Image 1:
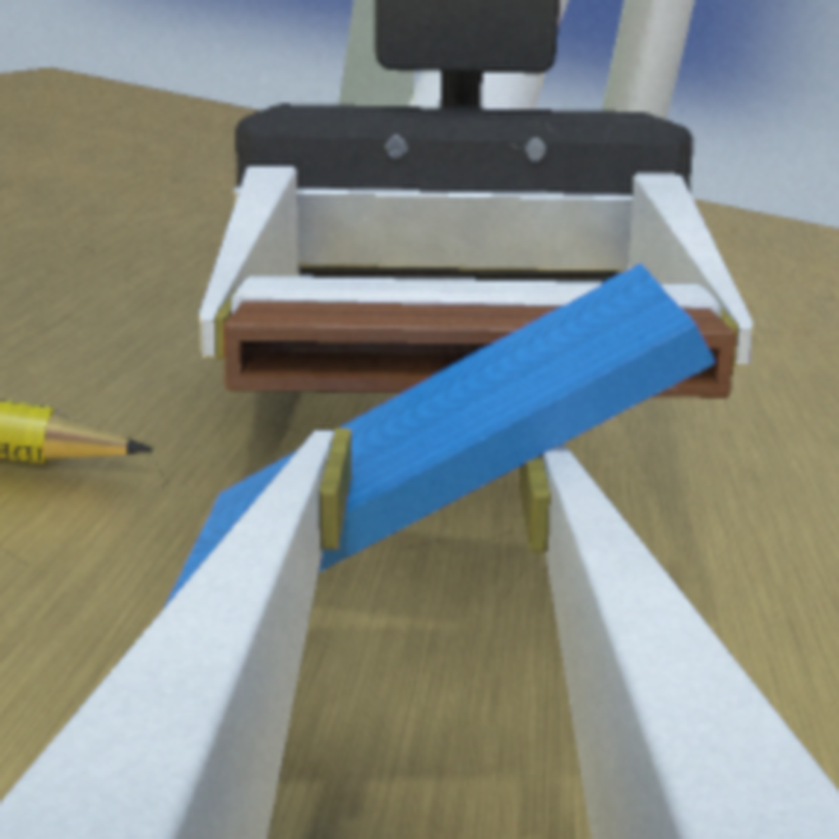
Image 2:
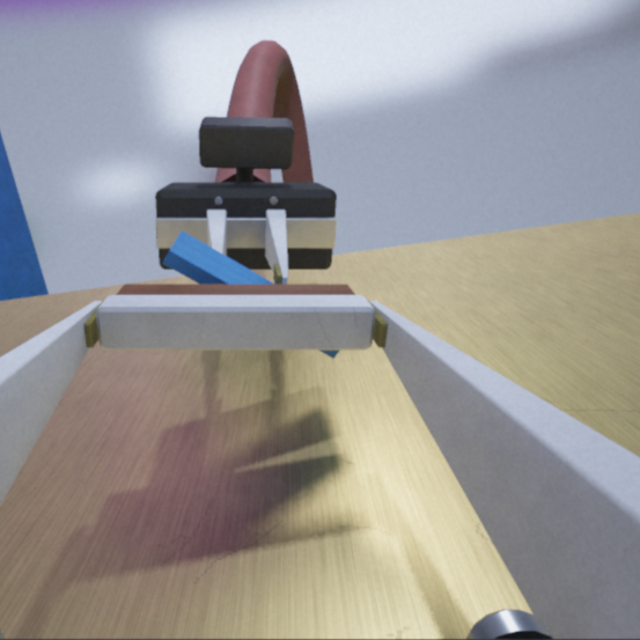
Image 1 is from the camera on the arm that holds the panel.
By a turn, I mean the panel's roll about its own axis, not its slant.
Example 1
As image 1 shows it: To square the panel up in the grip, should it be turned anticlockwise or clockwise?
Clockwise
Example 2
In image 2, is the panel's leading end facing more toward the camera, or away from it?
Toward
